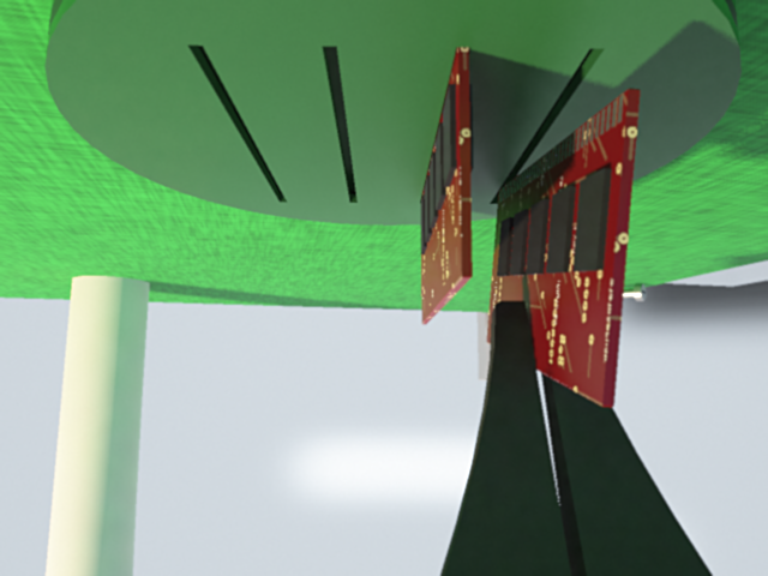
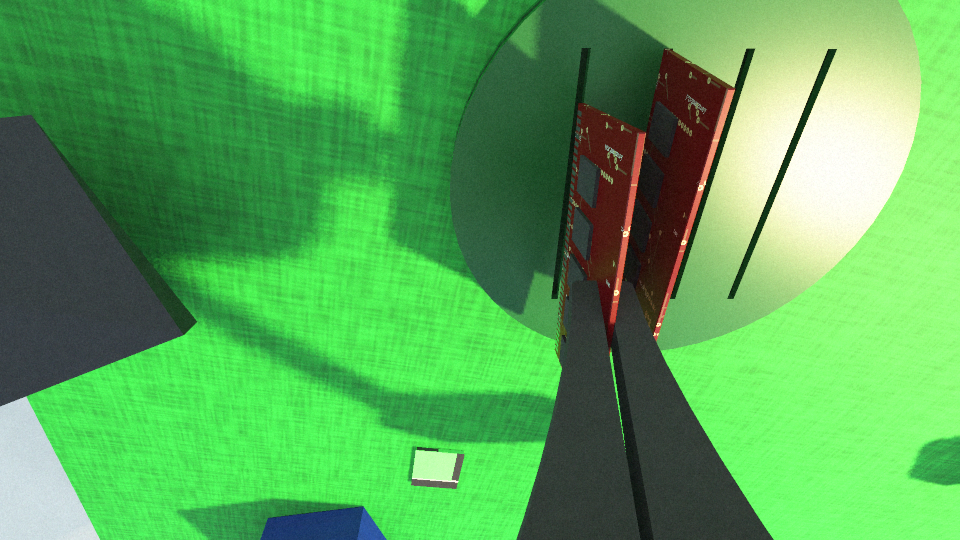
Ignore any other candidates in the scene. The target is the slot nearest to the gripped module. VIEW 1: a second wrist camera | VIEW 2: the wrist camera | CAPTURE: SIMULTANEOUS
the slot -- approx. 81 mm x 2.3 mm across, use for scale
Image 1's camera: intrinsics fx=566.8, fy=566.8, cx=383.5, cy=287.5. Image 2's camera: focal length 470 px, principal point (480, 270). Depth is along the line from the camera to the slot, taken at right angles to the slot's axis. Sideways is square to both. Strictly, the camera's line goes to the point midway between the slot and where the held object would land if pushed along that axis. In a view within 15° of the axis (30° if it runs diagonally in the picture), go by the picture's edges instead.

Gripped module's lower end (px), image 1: (544, 156)
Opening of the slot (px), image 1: (529, 150)
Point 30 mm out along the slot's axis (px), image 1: (533, 282)
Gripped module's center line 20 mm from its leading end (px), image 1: (536, 255)
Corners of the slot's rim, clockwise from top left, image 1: (587, 52), (601, 52), (498, 202), (490, 202)
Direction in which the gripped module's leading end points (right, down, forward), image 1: [0.08, -1.00, -0.01]
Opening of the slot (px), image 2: (567, 194)
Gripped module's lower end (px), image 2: (567, 241)
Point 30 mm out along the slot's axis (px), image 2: (586, 249)
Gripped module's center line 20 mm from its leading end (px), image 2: (586, 271)
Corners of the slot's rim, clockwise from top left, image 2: (581, 52), (590, 53), (558, 296), (551, 296)
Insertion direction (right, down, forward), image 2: [-0.01, -0.58, 0.81]
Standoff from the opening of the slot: 6.4 mm
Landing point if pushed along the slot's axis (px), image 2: (564, 230)
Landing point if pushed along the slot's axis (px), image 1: (543, 126)
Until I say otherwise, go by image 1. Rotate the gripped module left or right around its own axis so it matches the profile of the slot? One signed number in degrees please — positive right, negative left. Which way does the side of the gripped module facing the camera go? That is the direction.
0
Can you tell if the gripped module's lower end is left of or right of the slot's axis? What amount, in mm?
3.1 mm right
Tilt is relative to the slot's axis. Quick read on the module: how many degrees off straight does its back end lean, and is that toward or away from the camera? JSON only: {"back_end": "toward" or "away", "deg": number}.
{"back_end": "away", "deg": 7}
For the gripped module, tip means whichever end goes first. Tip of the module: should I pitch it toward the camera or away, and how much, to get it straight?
Away, 7°
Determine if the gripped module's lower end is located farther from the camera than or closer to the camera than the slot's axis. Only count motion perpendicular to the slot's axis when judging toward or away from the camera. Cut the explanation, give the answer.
Closer
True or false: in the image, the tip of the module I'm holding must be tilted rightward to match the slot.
False
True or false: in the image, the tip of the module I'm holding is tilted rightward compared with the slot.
True
